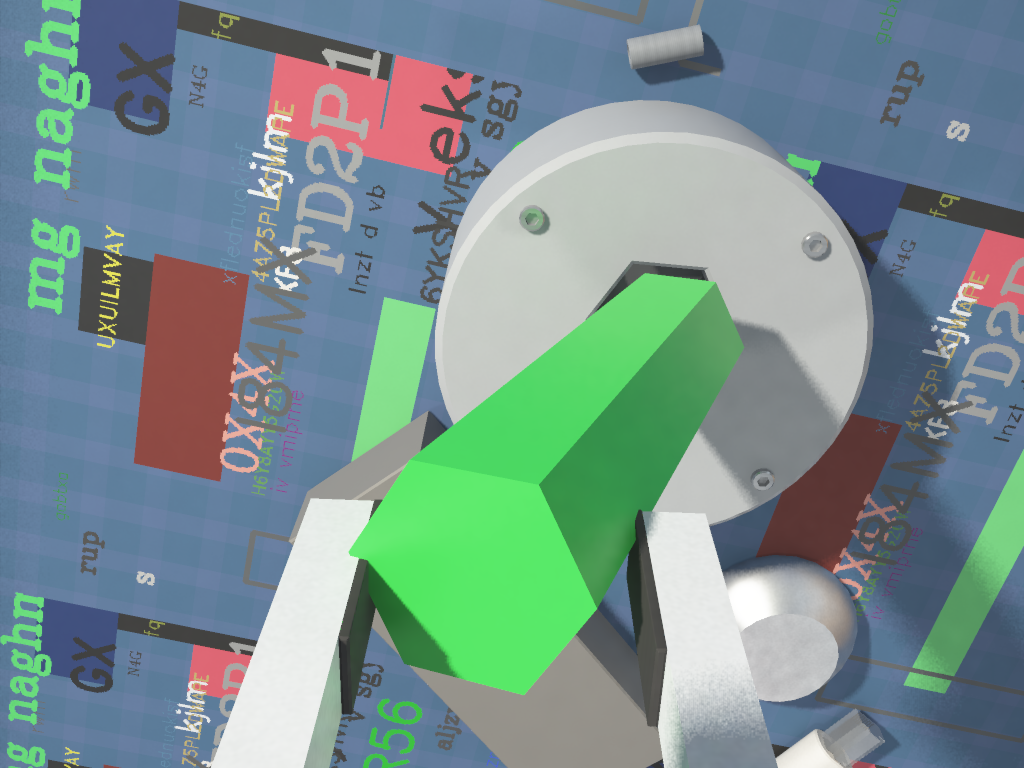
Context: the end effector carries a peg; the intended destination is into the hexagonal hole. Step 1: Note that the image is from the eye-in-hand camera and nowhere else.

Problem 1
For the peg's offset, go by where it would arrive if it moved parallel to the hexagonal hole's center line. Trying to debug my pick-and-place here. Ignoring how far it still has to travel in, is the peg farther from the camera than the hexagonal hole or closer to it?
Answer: Closer

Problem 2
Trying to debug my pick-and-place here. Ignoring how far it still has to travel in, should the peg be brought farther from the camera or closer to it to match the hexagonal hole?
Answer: Farther

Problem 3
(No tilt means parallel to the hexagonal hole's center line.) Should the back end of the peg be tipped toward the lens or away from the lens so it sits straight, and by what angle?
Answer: Away from the lens, 14°

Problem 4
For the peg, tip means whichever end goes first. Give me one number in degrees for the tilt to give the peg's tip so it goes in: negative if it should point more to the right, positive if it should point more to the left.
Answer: +15°

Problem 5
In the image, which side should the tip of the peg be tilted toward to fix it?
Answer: Left

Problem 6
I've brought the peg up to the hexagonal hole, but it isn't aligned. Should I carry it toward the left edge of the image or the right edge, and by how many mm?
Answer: The left edge, 2.1 mm

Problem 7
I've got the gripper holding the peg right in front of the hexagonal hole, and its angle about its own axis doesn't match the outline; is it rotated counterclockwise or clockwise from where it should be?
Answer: It's rotated 3° counterclockwise from where it should be.
